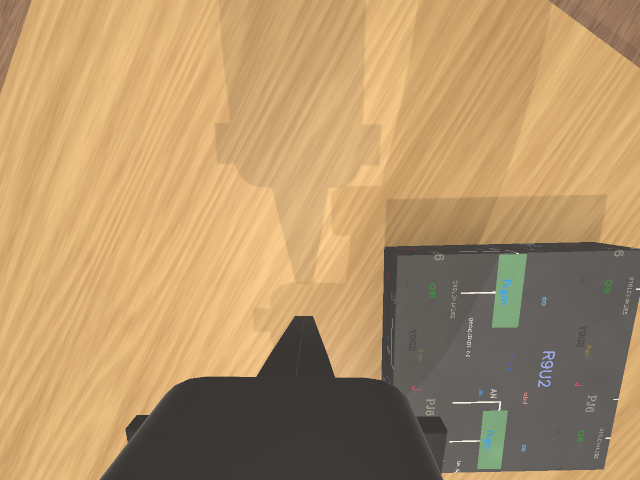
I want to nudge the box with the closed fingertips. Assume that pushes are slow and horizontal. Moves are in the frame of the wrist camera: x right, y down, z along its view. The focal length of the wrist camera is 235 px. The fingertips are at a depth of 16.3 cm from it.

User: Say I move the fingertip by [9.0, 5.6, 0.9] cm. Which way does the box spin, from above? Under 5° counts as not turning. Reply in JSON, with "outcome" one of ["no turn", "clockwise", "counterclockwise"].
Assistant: {"outcome": "counterclockwise"}

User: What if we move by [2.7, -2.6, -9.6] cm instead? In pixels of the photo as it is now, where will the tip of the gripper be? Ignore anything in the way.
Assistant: [374, 340]

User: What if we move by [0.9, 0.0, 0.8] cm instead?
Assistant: [317, 315]

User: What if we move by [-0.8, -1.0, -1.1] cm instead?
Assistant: [290, 309]
